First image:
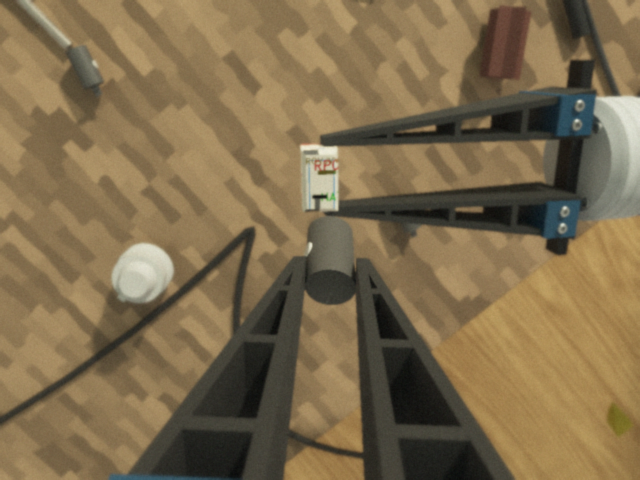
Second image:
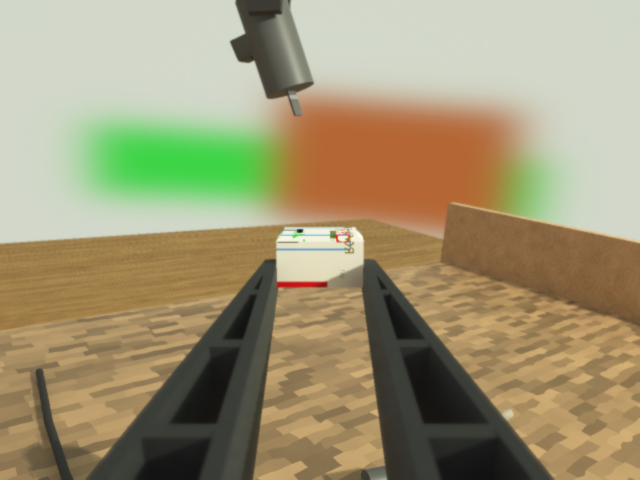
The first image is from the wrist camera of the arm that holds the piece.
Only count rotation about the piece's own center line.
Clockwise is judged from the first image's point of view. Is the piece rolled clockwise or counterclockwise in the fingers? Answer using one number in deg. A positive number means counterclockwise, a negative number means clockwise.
-19.7
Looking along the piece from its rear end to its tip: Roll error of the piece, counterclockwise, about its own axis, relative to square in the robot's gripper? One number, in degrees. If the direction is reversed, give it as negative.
-19.7
